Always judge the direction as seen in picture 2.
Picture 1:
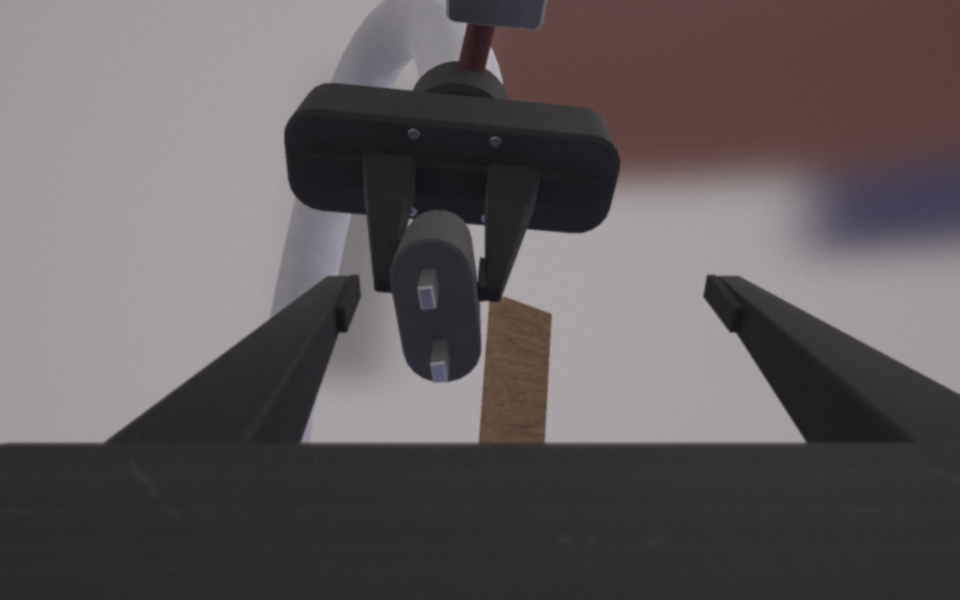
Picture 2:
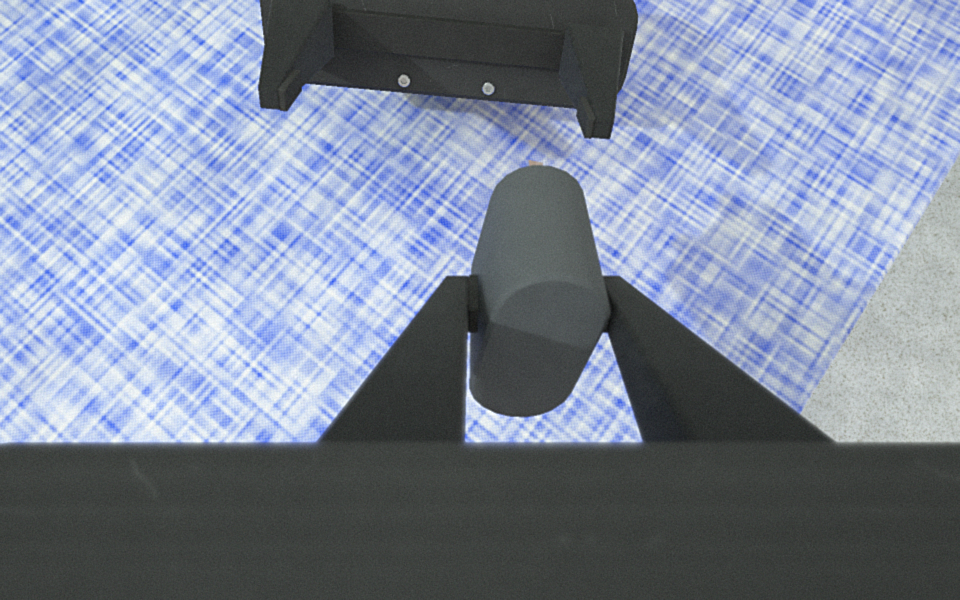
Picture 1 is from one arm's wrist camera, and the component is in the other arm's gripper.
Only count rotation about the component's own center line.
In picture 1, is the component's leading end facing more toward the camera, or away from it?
toward

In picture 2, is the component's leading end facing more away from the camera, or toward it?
away

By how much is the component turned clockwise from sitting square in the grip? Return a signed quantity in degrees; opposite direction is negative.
+13

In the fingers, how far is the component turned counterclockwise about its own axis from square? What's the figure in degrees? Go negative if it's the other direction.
-13
